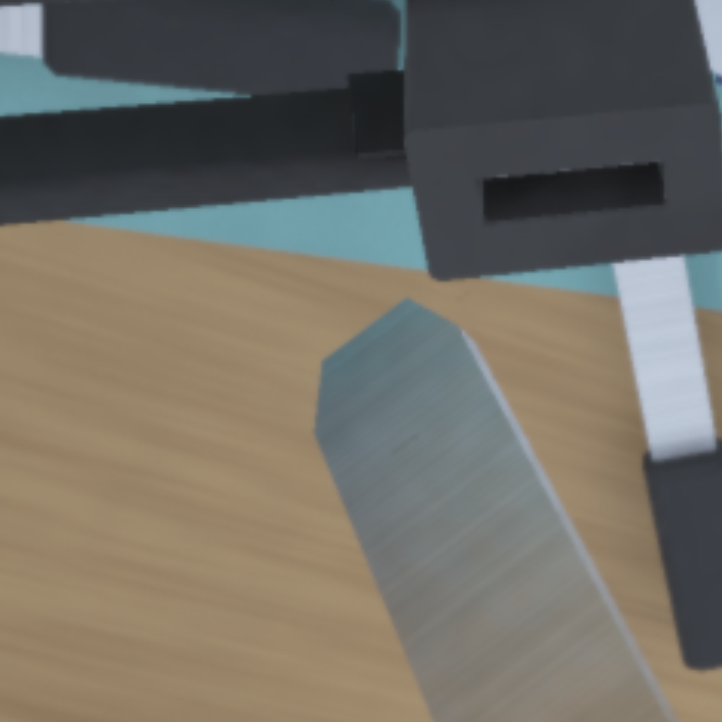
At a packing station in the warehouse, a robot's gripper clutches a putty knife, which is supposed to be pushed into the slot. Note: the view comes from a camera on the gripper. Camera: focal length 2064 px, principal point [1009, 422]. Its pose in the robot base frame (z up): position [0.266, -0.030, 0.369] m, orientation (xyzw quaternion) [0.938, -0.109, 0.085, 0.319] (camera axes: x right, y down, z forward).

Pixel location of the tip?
[368, 333]

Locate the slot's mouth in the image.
[573, 193]

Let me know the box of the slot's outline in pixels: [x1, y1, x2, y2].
[478, 163, 665, 224]

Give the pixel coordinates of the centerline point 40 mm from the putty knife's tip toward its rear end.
[519, 649]

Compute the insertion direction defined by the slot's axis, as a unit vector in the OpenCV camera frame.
[-0.22, -0.61, 0.76]

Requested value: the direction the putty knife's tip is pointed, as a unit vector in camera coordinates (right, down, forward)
[-0.46, -0.56, 0.69]

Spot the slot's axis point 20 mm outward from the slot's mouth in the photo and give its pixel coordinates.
[588, 324]

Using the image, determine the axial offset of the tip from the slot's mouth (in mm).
17.3 mm

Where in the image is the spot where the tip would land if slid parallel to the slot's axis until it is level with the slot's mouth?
[372, 217]

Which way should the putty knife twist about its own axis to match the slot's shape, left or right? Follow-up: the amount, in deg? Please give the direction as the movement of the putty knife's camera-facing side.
Right, 28°

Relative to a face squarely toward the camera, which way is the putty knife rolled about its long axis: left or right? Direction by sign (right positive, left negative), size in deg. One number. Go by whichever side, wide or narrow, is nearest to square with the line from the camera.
-17

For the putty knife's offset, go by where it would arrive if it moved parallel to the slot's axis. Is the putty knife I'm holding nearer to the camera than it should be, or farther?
It's farther than it should be.

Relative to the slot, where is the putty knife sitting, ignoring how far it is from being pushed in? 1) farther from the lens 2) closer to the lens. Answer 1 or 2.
1

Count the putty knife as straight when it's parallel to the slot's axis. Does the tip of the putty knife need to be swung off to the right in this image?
Yes.

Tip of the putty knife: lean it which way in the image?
Right

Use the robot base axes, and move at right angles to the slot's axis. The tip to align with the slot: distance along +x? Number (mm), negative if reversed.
17.1

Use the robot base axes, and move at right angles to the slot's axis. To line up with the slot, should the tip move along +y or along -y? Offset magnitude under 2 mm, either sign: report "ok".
-y

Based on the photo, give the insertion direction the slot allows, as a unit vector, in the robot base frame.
[0.01, 0.04, -1.00]

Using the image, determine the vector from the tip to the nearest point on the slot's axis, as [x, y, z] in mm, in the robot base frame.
[17.1, -2.5, 0.2]

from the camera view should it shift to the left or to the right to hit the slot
to the right

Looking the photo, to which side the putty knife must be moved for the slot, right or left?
Right

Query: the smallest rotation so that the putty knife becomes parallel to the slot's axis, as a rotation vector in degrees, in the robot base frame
[-3, -15, -1]

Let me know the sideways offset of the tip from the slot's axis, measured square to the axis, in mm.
17.2 mm
